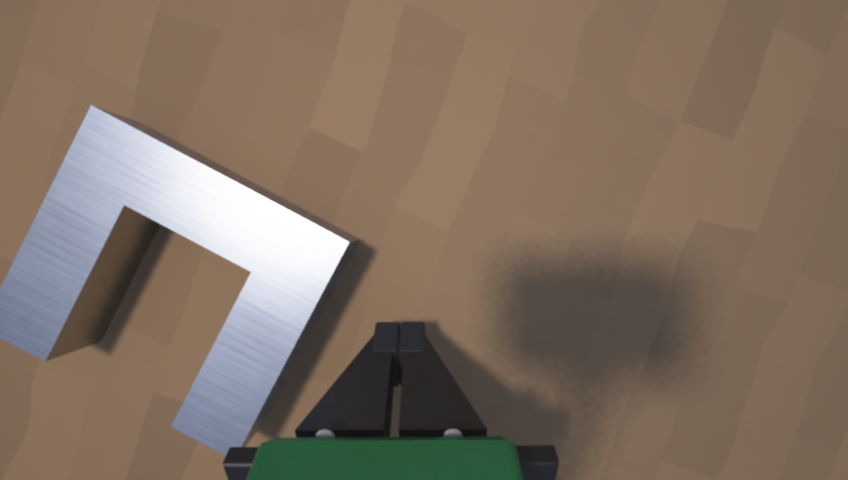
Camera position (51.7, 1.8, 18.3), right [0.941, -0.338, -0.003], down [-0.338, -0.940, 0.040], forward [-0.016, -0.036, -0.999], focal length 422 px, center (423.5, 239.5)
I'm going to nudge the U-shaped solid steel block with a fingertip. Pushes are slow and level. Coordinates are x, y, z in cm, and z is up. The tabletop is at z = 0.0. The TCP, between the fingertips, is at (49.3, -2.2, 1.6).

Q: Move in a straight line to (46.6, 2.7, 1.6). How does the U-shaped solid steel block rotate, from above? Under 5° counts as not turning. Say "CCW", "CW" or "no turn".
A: CCW
